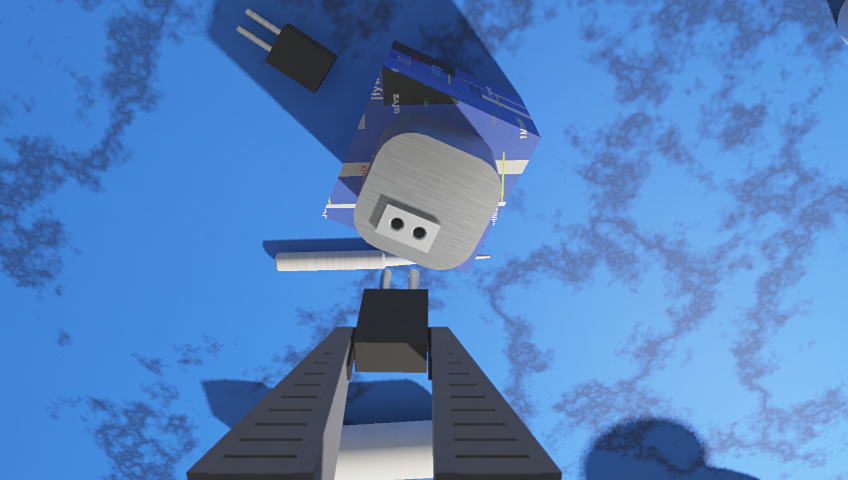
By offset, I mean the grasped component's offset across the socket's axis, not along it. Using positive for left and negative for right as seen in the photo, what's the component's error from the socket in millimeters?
+0.8 mm
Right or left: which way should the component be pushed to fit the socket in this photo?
It should be pushed to the right.
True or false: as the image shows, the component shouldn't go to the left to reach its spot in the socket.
True
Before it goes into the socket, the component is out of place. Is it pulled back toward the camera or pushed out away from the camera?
Pushed out
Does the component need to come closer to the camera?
Yes.
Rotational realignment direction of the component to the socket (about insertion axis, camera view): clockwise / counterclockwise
clockwise
